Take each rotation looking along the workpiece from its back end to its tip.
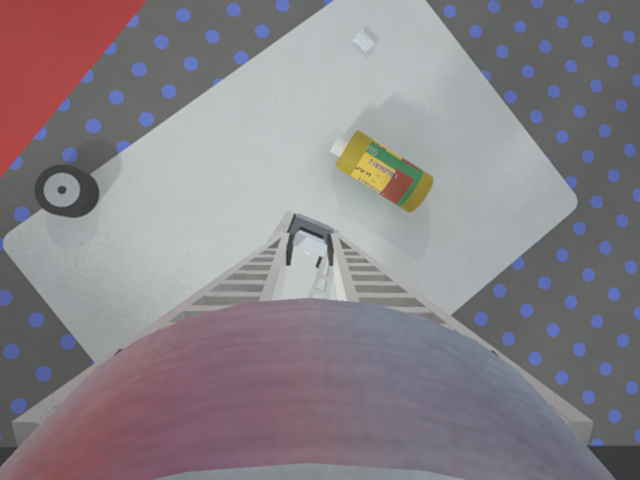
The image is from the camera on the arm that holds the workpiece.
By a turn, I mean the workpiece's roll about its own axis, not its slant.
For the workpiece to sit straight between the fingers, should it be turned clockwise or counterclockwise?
Counterclockwise
